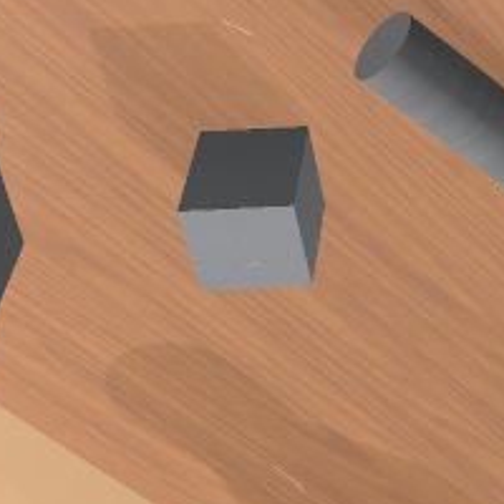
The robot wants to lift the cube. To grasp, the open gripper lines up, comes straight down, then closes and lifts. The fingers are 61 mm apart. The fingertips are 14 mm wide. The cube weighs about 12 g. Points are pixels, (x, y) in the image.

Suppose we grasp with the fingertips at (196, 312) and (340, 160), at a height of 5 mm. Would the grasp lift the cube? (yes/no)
no
